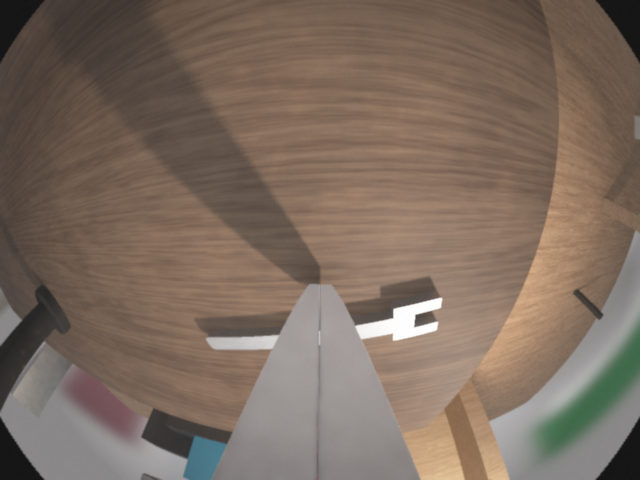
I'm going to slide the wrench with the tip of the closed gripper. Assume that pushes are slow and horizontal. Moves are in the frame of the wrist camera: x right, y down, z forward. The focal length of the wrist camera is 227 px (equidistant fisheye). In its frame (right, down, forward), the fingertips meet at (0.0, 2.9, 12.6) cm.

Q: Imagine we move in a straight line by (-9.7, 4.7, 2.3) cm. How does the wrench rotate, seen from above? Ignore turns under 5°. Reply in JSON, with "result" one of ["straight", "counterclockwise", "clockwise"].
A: {"result": "straight"}

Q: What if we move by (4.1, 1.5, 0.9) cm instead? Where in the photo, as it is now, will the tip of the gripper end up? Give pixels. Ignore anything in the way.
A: (384, 309)
